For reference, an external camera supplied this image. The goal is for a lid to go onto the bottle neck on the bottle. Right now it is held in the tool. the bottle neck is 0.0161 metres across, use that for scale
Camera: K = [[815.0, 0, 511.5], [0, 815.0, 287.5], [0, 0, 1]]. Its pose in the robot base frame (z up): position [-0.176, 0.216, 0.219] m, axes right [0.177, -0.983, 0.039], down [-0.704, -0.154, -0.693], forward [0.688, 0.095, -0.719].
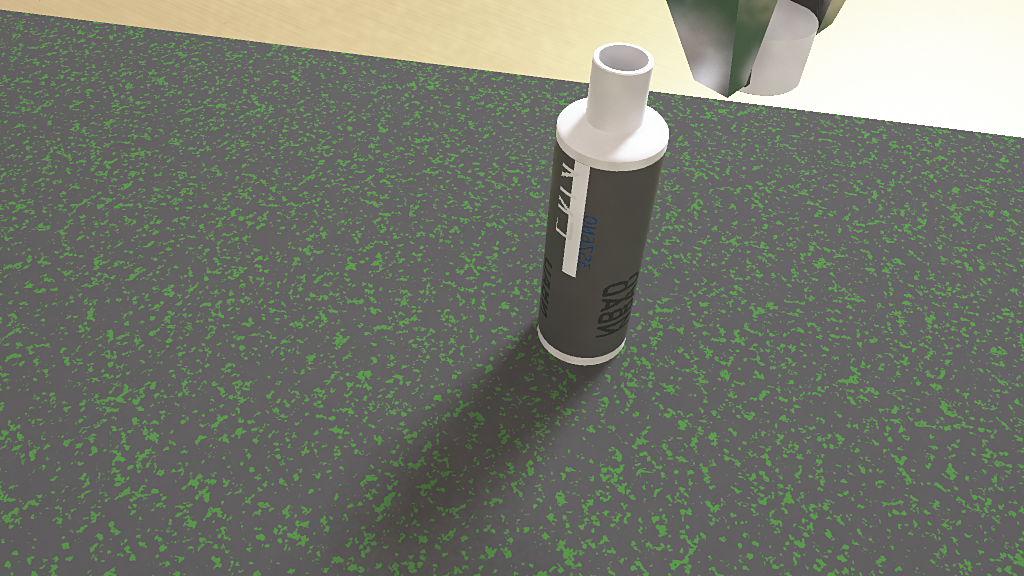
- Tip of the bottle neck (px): (623, 57)
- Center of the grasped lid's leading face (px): (754, 71)
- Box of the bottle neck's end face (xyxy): [592, 42, 654, 74]
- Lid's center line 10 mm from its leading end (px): (765, 36)
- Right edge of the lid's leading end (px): (800, 79)
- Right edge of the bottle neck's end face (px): (654, 62)
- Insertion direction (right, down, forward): [-0.04, 0.69, 0.72]
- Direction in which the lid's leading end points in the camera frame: [-0.04, 0.69, 0.72]
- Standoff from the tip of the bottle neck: 1 mm
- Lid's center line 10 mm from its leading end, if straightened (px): (765, 36)
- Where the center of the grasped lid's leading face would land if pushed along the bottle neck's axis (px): (753, 76)

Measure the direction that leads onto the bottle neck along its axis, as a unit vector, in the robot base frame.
[0.00, 0.00, -1.00]

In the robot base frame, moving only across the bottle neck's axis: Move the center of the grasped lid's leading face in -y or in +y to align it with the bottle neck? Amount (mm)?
+y, 34 mm

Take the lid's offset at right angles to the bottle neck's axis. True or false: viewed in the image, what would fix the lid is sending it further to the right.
False

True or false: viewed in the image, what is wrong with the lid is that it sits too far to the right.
True

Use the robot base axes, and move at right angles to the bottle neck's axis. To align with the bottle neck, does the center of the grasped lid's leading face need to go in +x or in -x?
+x

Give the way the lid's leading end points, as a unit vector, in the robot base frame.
[0.00, 0.00, -1.00]
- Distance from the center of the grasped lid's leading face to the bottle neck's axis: 34 mm
